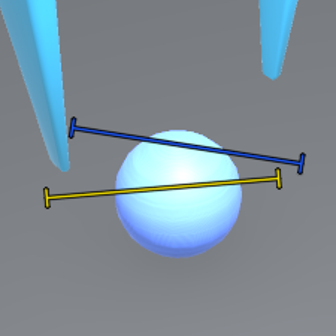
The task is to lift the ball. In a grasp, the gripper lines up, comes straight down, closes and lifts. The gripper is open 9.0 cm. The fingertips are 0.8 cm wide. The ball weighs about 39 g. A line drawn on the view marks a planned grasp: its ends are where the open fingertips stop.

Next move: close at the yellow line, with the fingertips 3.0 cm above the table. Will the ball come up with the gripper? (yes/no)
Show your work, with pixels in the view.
Open fingertips: (46, 197) and (278, 178)
Way in: clear.
The fingers overlap it by 2.0 cm from their tips.
Width at the pads: 4.8 cm
Once gripped, the pads press on it about 10° from head-on.
Weight: about 39 g
Center of mass: (178, 194), 0.2 cm horizontally from the middle of where it's gripped
The pads can hold that.
Answer: yes
